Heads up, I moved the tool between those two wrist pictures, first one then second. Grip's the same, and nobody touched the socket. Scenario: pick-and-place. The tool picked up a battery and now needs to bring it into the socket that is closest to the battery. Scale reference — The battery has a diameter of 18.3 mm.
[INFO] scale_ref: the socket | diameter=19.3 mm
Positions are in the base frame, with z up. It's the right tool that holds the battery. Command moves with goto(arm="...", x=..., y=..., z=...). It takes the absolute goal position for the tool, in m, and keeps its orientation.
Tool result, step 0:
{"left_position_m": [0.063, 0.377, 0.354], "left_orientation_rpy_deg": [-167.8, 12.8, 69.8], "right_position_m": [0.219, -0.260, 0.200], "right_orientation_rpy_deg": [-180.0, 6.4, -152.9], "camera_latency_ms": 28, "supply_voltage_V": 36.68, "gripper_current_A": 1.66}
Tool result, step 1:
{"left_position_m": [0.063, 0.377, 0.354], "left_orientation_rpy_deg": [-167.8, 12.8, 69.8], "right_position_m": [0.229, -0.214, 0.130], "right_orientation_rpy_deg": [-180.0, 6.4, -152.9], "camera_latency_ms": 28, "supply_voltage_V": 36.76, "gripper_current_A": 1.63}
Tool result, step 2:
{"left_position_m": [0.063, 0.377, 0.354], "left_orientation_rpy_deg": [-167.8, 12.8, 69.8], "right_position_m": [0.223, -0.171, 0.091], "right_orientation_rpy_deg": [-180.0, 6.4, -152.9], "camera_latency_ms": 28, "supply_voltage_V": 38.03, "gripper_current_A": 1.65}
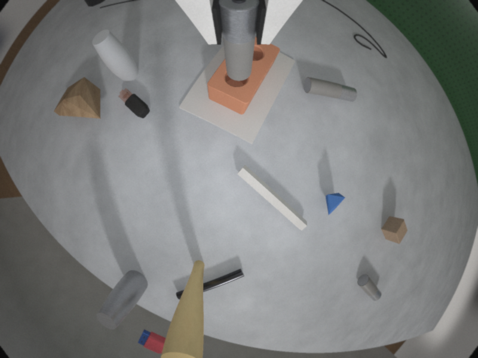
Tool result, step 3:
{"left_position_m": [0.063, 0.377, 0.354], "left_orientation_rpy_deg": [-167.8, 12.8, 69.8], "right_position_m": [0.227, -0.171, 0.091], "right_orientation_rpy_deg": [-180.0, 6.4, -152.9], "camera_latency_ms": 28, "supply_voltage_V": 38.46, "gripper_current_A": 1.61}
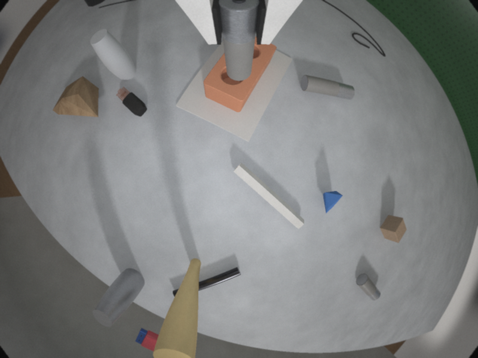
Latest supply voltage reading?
38.46 V
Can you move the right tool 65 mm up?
goto(arm="right", x=0.227, y=-0.171, z=0.156)
